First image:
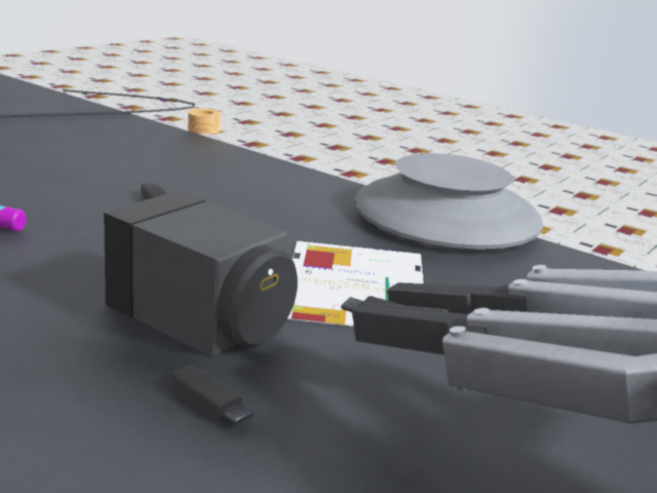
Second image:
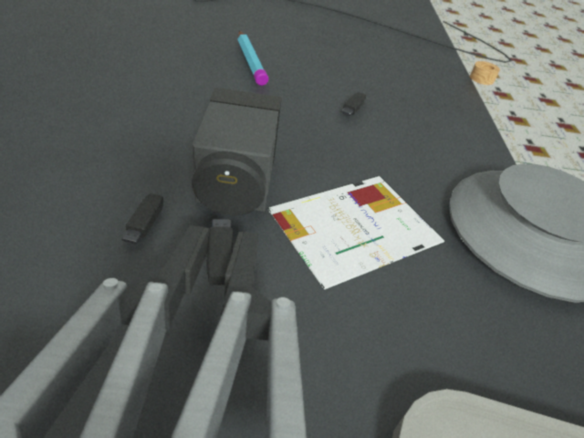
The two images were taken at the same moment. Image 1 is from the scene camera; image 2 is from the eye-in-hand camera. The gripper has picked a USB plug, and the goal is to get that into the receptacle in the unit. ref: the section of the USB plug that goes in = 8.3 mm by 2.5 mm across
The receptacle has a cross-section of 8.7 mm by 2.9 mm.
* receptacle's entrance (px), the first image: (269, 282)
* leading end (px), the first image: (345, 302)
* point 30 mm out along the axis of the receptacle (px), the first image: (333, 308)
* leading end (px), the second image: (221, 220)
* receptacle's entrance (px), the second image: (227, 179)
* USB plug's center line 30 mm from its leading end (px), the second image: (219, 273)
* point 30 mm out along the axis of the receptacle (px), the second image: (215, 219)
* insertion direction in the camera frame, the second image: [0.07, -0.69, 0.72]
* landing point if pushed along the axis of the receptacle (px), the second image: (233, 176)
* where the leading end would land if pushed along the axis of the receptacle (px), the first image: (274, 273)
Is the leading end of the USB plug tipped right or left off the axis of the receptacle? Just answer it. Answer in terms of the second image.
left
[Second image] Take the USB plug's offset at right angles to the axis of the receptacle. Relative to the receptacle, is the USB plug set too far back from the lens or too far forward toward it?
Too far forward toward the lens, 3 mm.
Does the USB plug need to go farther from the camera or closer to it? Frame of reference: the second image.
Farther from the camera, by 3 mm.
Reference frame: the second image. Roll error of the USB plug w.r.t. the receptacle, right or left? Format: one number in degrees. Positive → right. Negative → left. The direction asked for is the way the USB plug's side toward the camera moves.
-2
